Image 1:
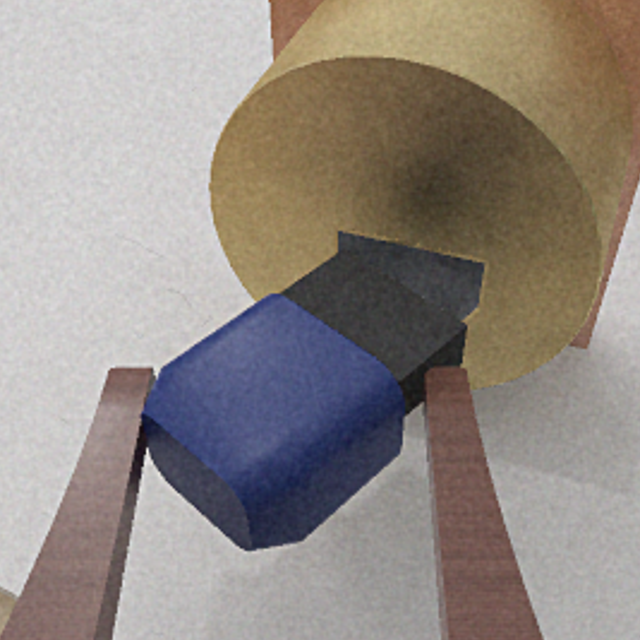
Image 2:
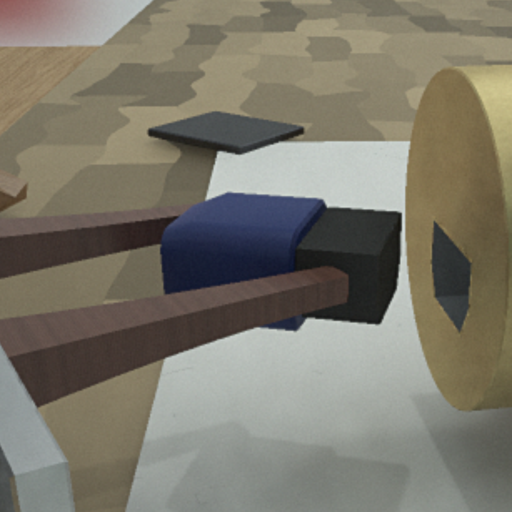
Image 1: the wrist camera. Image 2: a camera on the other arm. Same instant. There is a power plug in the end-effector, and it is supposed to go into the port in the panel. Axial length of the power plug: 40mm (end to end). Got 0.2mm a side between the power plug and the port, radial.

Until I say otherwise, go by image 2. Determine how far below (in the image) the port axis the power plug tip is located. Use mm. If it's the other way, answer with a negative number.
-2.2
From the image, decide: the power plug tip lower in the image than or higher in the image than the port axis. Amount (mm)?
higher, 2.2 mm
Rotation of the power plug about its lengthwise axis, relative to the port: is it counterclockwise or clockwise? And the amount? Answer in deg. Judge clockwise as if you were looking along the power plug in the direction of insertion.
0°
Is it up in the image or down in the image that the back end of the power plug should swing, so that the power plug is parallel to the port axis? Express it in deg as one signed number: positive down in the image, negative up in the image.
+9
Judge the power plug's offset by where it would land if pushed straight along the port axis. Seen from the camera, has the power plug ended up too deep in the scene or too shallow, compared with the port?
Too shallow
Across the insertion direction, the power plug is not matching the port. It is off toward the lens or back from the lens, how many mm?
Toward the lens, 3.7 mm.
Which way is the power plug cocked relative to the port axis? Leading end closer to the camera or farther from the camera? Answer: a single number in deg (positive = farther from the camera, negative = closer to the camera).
-23
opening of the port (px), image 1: [407, 283]
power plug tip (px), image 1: [401, 321]
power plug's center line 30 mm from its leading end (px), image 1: [251, 438]
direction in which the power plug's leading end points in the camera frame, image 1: [0.69, -0.55, 0.47]
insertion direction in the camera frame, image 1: [0.33, -0.71, 0.62]
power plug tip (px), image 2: [390, 270]
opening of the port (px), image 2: [449, 278]
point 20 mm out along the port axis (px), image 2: [343, 285]
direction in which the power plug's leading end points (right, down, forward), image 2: [0.97, 0.10, -0.22]
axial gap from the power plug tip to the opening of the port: 12.0 mm
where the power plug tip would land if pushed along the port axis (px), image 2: [454, 265]
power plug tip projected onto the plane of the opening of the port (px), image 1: [424, 270]
